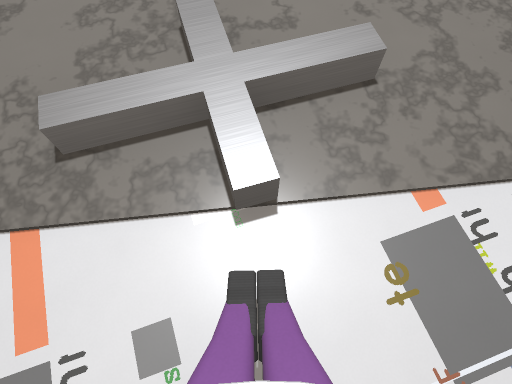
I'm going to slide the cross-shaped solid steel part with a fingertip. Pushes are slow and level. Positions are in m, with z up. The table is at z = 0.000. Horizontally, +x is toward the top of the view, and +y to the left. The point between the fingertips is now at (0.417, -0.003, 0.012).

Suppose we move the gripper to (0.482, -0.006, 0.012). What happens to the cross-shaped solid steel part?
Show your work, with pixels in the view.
The push goes from (256, 283) to (262, 128).
In the view, it goes mostly up.
The center of mass is at (220, 86).
The push's line passes right of the center of mass.
Pushing up, right of the center of mass, turns it counterclockwise.
Answer: It slides, and turns counterclockwise by about 10° (seen from above).
